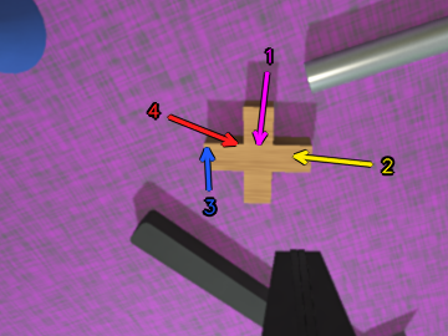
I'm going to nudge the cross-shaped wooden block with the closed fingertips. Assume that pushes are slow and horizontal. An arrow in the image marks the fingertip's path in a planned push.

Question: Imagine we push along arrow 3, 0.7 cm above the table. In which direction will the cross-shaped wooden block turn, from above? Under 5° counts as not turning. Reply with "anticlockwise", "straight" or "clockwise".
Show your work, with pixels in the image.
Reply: The push goes from (208, 189) to (206, 149).
In the image, it goes mostly up.
The center of mass is at (258, 153).
The push's line passes left of the center of mass.
Pushing up, left of the center of mass, turns it clockwise.
Answer: clockwise
